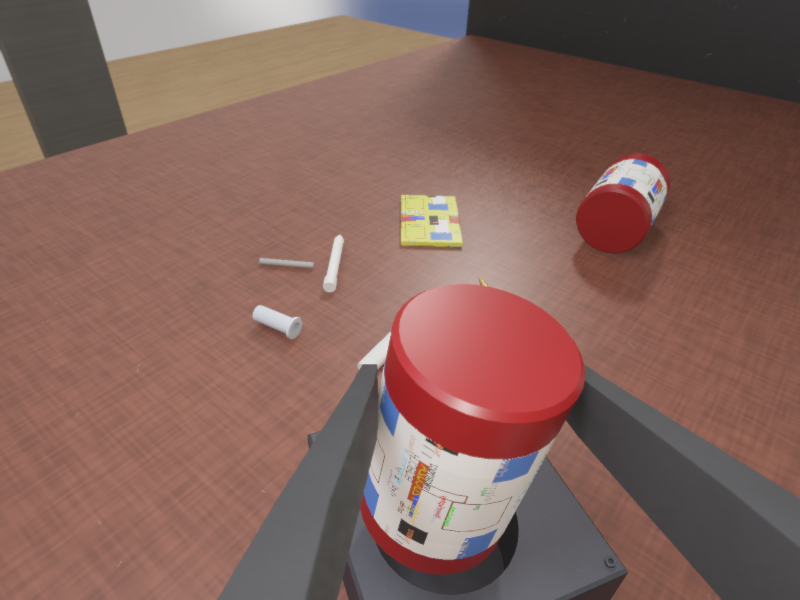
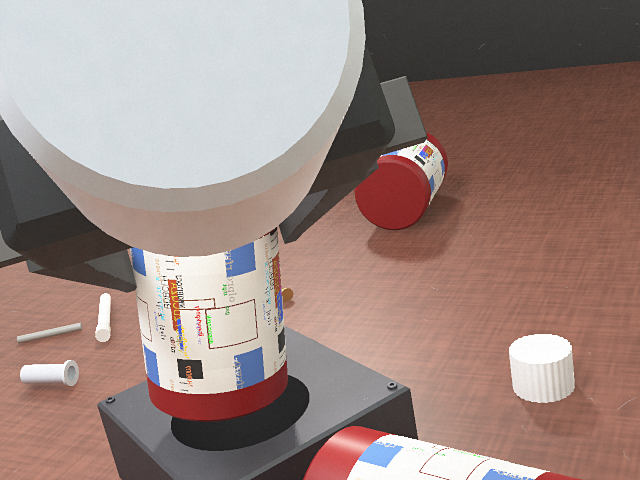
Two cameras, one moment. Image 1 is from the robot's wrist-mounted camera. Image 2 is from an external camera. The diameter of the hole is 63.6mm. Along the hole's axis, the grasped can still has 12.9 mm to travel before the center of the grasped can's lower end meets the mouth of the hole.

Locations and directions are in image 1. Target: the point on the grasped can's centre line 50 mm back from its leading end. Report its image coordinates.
(458, 427)

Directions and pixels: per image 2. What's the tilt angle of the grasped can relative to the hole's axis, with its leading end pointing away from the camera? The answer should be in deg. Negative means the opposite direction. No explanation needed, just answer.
0

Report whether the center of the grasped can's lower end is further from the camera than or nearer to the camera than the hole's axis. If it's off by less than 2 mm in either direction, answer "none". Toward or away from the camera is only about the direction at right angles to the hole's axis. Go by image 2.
none

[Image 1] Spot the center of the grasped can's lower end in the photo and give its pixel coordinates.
(431, 502)

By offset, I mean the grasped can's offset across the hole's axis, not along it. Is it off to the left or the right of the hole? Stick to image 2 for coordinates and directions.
left

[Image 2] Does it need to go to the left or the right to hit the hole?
right

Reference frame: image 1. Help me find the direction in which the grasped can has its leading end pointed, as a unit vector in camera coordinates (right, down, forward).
[-0.16, 0.77, 0.62]

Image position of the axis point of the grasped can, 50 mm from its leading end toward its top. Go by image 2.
(208, 282)

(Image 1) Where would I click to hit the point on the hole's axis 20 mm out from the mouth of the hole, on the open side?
(448, 492)

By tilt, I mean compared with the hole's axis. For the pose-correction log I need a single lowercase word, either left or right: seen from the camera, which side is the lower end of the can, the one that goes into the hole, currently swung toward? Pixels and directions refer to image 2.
left

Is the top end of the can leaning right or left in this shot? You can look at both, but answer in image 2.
Right.

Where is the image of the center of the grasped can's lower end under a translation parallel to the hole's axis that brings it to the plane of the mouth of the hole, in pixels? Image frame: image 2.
(225, 412)

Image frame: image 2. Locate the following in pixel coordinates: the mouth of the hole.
(240, 408)

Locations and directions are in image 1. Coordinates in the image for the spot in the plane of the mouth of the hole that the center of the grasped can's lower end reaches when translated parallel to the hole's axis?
(429, 518)

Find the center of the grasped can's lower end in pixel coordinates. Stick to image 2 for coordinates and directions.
(219, 388)

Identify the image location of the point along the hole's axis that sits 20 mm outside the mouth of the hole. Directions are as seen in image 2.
(230, 369)

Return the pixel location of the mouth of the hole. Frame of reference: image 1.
(444, 517)

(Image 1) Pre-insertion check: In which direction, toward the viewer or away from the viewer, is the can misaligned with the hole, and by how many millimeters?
Toward the viewer, 1.6 mm
